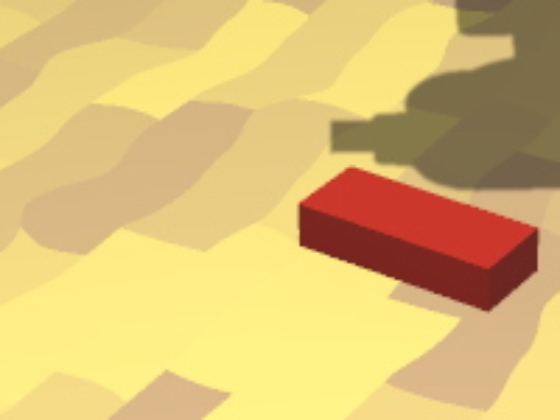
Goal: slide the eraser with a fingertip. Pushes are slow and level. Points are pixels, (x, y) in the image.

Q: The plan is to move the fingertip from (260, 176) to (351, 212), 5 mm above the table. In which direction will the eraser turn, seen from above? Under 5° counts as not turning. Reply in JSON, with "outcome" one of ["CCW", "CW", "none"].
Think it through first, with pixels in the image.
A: In the image, it goes mostly right.
The center of mass is at (417, 236).
The push's line passes through the center of mass.
Pushing right, through the center of mass, slides it with almost no turn.
Answer: {"outcome": "none"}
